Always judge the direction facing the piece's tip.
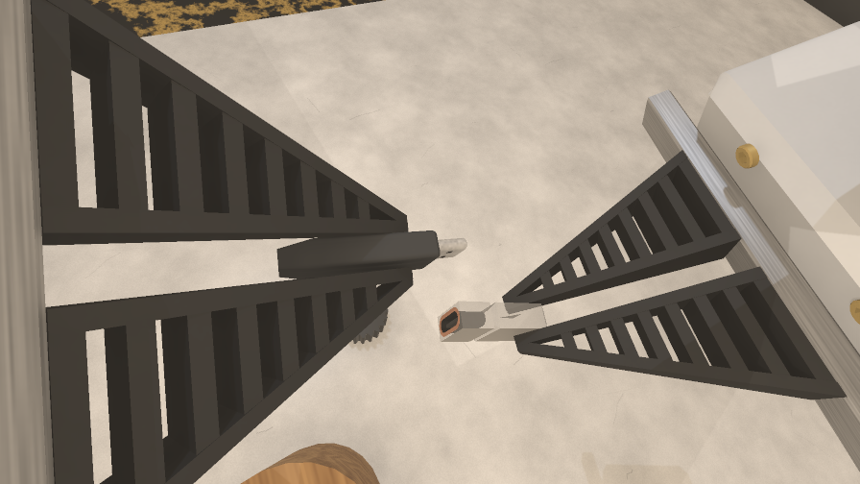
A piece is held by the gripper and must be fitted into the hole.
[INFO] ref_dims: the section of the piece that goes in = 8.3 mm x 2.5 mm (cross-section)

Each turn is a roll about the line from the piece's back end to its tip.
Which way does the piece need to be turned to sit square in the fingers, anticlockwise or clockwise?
Anticlockwise
